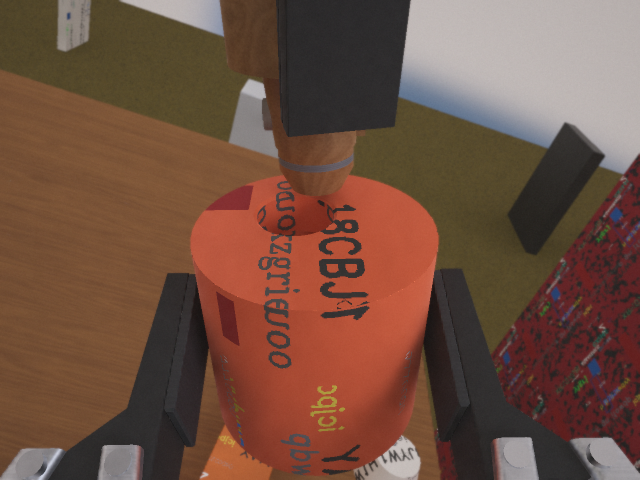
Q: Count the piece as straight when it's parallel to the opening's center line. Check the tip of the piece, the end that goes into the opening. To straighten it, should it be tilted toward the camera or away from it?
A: Away from it
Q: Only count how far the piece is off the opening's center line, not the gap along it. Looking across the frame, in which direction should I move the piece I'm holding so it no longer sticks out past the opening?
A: To the left.
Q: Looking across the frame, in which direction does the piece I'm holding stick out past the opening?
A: To the right.
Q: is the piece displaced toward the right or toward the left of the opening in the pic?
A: toward the right
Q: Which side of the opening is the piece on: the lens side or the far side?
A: the far side
